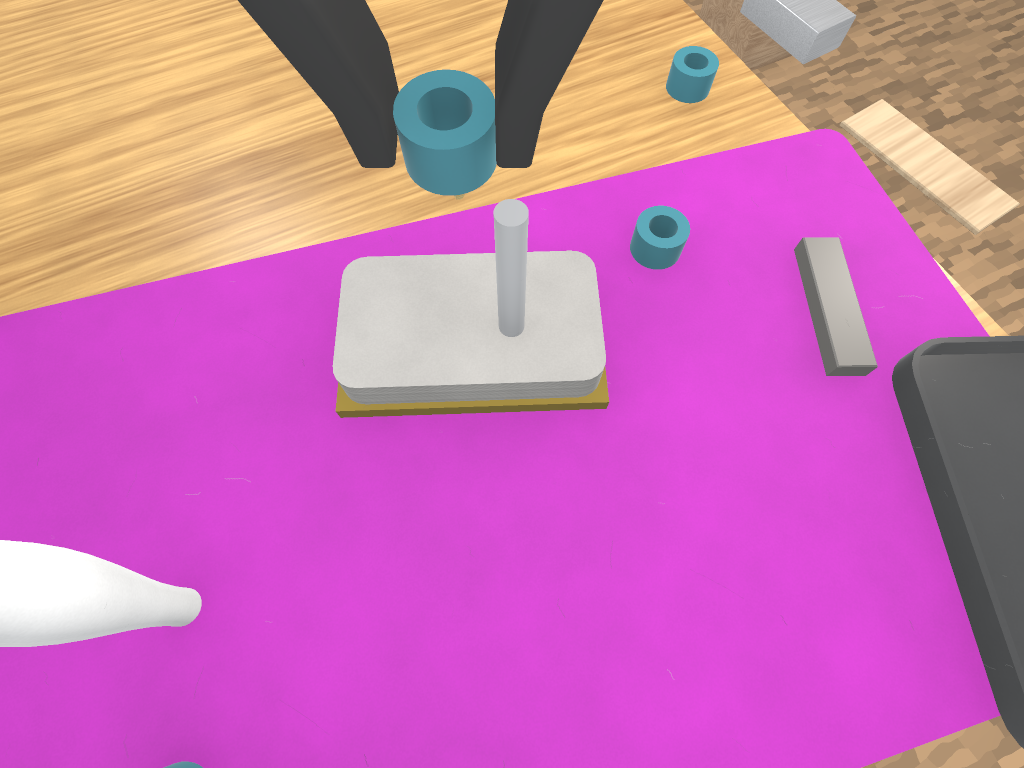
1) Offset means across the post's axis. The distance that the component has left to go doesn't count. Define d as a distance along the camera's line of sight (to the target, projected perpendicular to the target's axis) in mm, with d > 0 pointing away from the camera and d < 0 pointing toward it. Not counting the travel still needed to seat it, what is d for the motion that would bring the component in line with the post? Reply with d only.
-2.3
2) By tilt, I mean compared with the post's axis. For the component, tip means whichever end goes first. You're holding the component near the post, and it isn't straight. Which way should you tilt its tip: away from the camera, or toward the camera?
toward
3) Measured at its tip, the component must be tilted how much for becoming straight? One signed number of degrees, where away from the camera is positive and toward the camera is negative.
-4°
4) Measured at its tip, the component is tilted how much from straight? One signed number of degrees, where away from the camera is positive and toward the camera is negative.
+4°
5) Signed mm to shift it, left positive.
-15.4 mm
